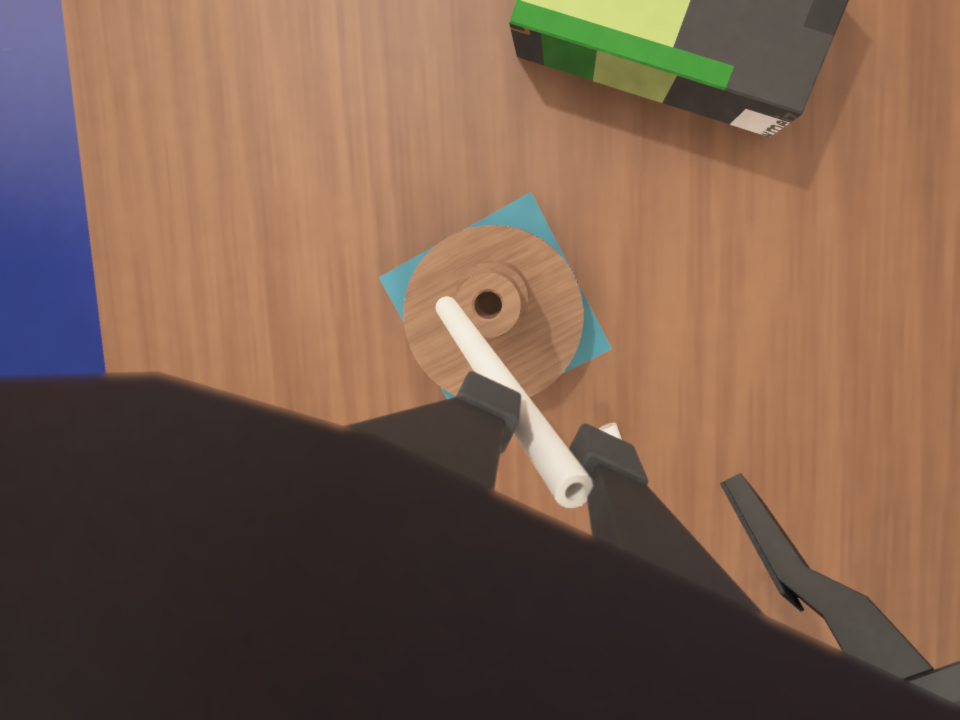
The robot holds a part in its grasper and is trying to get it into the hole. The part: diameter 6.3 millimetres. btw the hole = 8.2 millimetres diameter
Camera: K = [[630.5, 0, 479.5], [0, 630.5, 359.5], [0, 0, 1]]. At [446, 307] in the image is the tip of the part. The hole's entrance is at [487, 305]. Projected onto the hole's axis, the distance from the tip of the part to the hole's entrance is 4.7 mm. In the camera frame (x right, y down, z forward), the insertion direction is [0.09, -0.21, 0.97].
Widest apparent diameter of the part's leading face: 22 px
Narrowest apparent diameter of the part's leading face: 20 px
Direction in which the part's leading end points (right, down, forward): [-0.26, -0.37, 0.89]
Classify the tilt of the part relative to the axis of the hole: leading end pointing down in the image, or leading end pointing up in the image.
Up
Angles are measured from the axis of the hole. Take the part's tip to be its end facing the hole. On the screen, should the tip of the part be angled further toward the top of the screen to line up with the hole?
No
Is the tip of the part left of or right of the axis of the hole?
Left
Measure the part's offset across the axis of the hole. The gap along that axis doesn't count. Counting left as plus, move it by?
-11.5 mm
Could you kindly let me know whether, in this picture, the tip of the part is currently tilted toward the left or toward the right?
The tip is tilted toward the left.
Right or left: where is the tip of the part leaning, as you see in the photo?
left
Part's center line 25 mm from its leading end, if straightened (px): [431, 319]
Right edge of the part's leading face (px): [457, 306]
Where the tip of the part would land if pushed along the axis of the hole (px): [448, 305]
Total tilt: 22.8°
